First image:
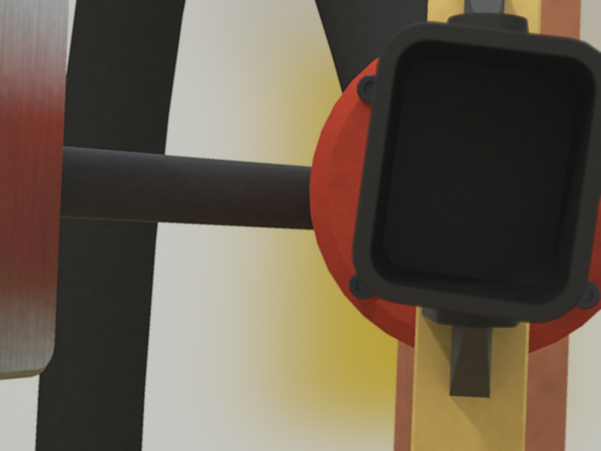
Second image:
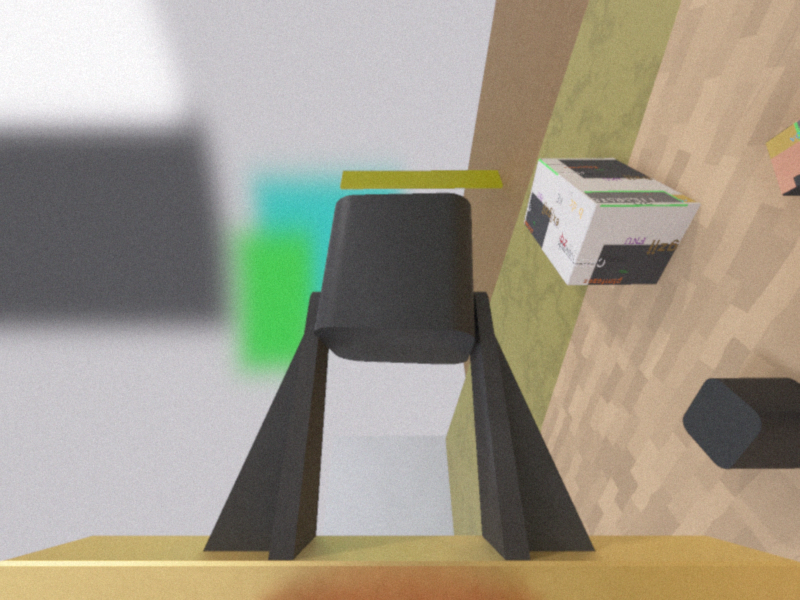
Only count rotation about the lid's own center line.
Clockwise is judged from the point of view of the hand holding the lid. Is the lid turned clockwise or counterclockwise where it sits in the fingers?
Counterclockwise

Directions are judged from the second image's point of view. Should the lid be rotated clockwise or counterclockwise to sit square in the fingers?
Clockwise

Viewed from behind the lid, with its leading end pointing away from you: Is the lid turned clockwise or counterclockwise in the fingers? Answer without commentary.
Counterclockwise
